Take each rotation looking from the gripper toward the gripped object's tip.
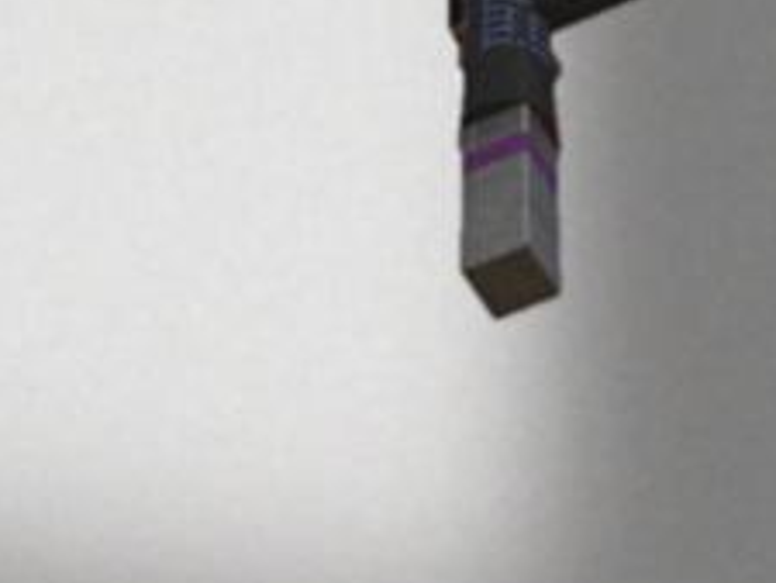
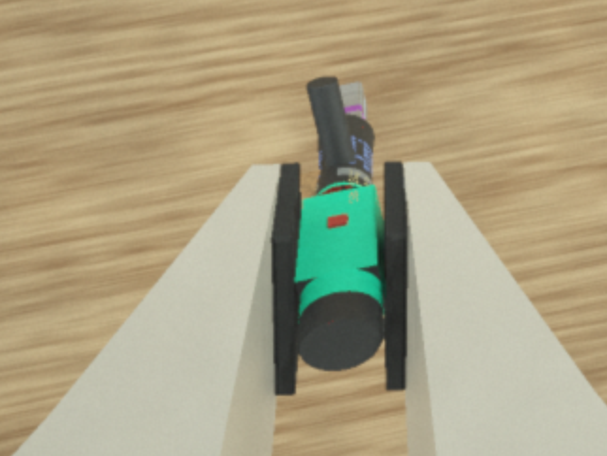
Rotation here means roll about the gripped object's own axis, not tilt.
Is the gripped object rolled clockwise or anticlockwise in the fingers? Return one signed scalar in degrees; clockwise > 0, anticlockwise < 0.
-11.7
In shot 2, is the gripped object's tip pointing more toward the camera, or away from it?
away
